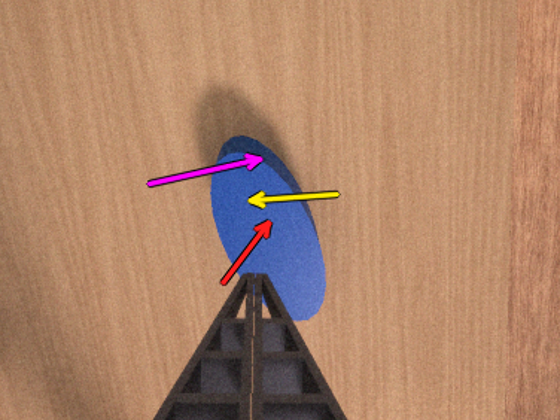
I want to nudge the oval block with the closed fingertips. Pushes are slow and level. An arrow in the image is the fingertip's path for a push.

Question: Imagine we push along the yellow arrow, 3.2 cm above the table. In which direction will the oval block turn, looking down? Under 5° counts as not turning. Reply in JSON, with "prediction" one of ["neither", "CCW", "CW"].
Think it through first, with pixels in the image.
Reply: The push goes from (336, 194) to (250, 200).
In the image, it goes mostly left.
The center of mass is at (269, 227). Projected to the push's height, it's at (269, 235).
The push's line passes above the center of mass.
Pushing left, above the center of mass, turns it counterclockwise.
Answer: {"prediction": "CCW"}
